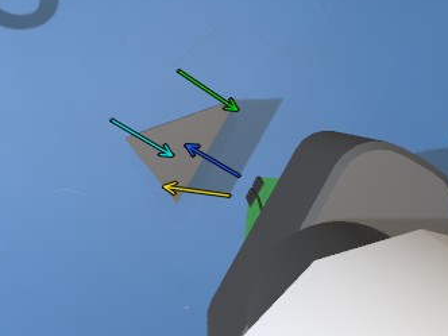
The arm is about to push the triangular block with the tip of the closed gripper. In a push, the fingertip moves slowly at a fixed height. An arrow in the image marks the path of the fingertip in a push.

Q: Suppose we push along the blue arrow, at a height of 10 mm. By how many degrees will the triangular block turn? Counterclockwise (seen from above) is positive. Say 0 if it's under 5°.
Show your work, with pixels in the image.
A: The push goes from (238, 175) to (186, 145).
In the image, it goes mostly left.
The center of mass is at (181, 144).
The push's line passes through the center of mass.
Pushing left, through the center of mass, slides it with almost no turn.
Answer: 0
